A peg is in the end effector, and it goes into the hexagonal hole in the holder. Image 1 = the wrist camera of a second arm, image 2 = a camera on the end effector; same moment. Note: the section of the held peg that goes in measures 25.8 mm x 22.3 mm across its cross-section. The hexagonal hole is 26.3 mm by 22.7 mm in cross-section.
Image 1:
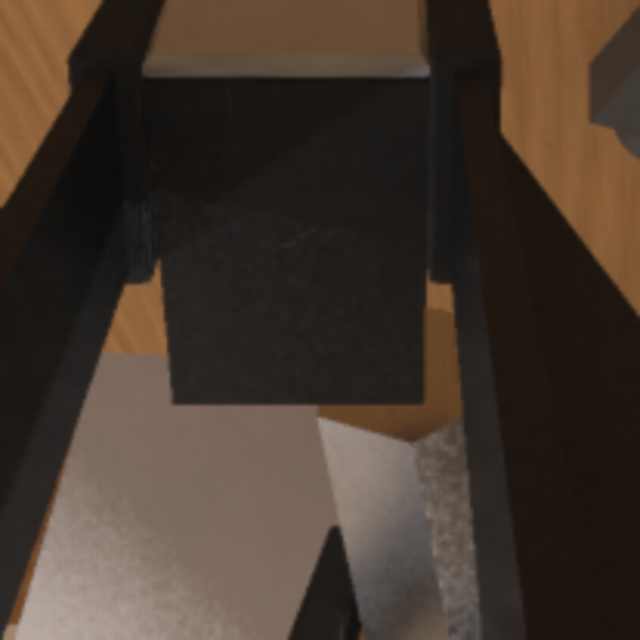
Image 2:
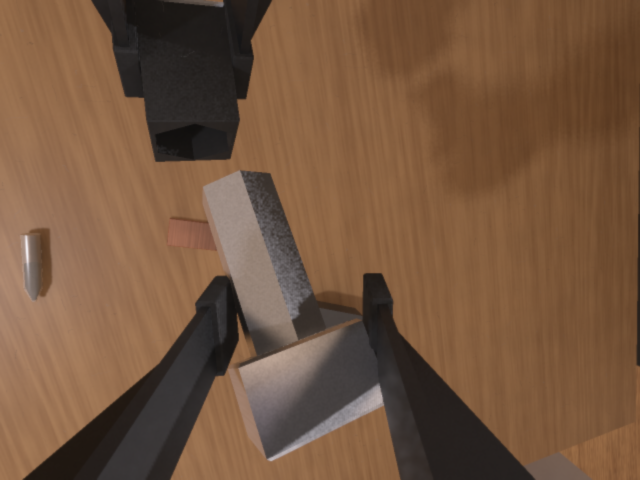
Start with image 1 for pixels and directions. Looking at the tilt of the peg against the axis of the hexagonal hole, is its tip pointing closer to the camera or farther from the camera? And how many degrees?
farther, 7°
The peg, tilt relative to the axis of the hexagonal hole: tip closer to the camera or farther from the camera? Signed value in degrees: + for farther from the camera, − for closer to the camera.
7
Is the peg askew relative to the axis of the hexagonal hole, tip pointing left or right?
left
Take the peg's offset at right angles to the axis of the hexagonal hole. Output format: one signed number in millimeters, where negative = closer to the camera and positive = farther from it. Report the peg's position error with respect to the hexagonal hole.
5.0
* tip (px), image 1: [410, 367]
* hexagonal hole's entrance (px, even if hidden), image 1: [307, 307]
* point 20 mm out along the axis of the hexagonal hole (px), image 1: [311, 440]
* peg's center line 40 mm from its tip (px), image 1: [458, 623]
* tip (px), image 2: [235, 188]
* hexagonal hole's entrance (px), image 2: [194, 143]
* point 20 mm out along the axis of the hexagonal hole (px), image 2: [201, 203]
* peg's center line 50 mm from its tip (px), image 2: [284, 331]
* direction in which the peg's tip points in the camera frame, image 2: [-0.34, -0.92, 0.20]
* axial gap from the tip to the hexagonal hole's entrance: 13.9 mm
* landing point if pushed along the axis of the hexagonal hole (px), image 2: [230, 149]
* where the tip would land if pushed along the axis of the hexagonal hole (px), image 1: [411, 275]
